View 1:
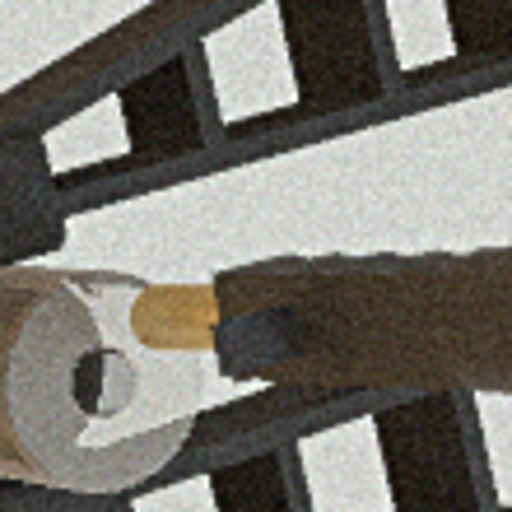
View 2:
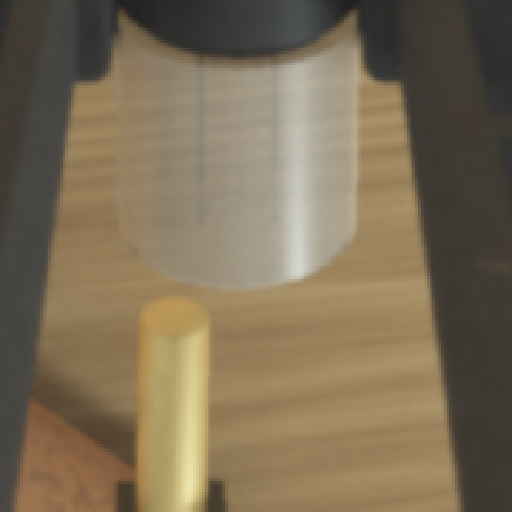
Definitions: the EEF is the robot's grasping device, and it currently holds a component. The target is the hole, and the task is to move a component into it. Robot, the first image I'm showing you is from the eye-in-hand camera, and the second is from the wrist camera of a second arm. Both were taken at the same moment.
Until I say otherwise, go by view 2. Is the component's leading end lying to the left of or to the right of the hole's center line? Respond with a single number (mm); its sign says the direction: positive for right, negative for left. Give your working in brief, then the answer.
Tip at (174, 316), hole at (237, 222)
Gap along the axis ≈ 4.2 mm
Pushed straight in, it lands at (174, 246)
Its miss has a component of 63.4 px left
Scale that way ≈ 18.52 px/mm
Offset = 63.4 / 18.52 = 3.4 mm
Answer: -3.4
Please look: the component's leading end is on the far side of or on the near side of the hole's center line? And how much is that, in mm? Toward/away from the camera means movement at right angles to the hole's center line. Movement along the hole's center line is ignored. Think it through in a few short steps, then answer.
View 2: tip at (174, 316), hole at (237, 222)
View 1: tip at (158, 317), hole at (105, 381)
Let g be the gap along the axis, d the offset away from view 2's camera, and s the offset to the right in view 2
s ≈ -3.4 mm
In view 2 it looks 4.8 mm out along the axis: 0.84 g - 0.54 d - 0.01 s = 4.8
In view 1 it looks 2.5 mm out along the axis: 0.43 g - 0.83 d + 0.35 s = 2.5
Solving: g = 4.2 mm, d = -2.3 mm
Answer: Near side, 2.3 mm
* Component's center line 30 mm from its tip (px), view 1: (443, 319)
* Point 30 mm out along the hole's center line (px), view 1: (363, 413)
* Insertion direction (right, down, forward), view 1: [-0.57, 0.02, 0.82]
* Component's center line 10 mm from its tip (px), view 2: (171, 481)
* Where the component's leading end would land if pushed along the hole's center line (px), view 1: (125, 314)
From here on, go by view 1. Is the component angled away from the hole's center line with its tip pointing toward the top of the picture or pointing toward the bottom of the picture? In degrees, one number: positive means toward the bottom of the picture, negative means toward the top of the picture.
2
